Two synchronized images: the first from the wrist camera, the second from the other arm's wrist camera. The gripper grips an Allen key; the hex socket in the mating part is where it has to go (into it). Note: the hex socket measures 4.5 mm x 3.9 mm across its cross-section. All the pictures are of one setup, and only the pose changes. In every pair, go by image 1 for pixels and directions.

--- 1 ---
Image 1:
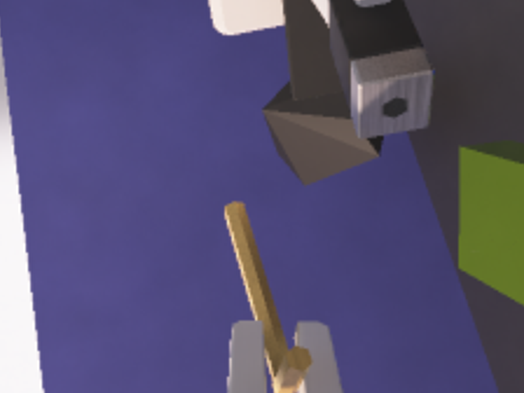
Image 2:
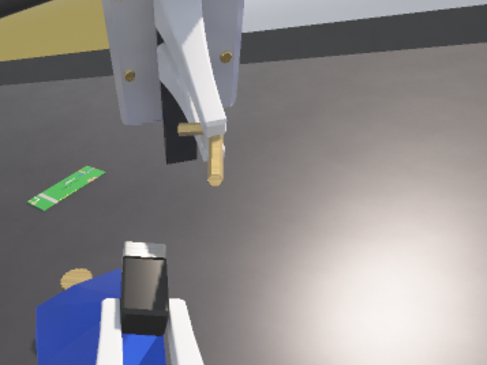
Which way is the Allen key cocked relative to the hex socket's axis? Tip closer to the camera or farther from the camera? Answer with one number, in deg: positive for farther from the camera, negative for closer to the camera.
-9.9
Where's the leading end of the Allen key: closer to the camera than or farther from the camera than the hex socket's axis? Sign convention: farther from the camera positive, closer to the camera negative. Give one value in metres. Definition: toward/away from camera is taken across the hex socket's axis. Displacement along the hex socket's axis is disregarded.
+0.0121
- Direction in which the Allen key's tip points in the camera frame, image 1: [-0.22, -0.84, 0.49]
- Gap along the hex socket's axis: 0.0014 m

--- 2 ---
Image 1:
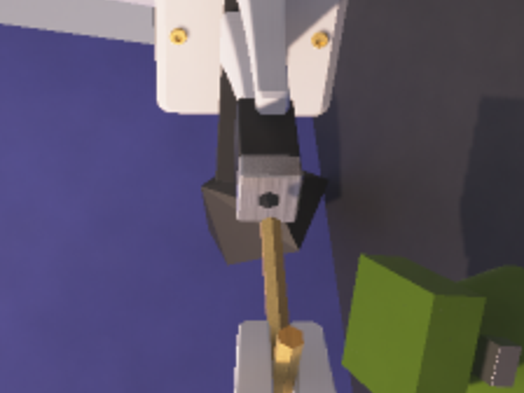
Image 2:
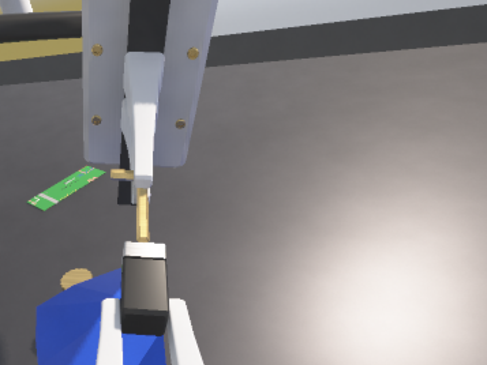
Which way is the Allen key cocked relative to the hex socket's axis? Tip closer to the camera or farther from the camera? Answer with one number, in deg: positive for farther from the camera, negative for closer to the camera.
0.0
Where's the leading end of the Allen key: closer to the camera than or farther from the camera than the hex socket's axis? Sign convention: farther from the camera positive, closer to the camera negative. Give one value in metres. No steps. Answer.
0.0000
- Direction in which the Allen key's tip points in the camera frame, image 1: [0.02, -0.73, 0.69]
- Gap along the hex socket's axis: 0.0057 m

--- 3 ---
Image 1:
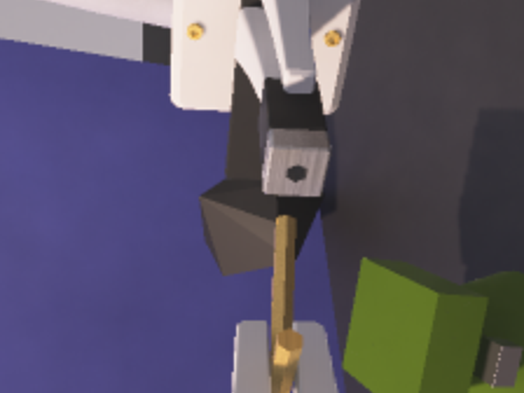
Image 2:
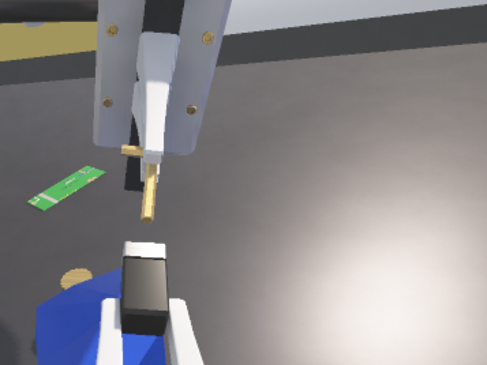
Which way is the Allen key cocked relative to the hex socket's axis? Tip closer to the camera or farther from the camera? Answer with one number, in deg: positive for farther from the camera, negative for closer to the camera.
-2.7
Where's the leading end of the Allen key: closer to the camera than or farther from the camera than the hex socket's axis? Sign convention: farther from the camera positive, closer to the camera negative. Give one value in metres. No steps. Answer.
+0.0004
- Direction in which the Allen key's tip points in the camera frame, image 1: [0.11, -0.74, 0.66]
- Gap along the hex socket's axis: 0.0120 m

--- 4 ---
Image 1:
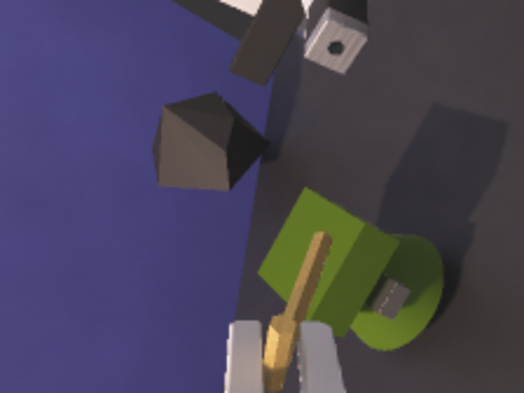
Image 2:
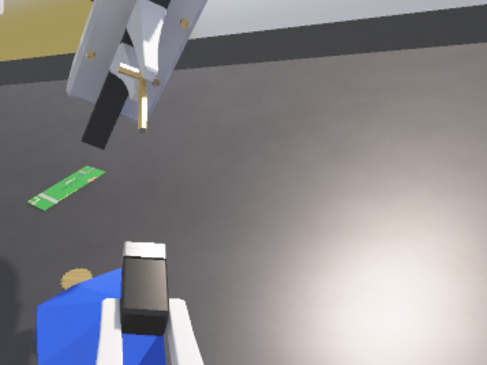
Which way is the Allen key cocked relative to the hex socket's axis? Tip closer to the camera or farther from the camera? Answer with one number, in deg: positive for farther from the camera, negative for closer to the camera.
+6.9
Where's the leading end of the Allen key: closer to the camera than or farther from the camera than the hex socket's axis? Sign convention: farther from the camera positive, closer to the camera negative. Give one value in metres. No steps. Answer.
-0.0012
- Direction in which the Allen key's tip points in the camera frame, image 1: [0.36, -0.61, 0.71]
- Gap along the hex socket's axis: 0.0643 m
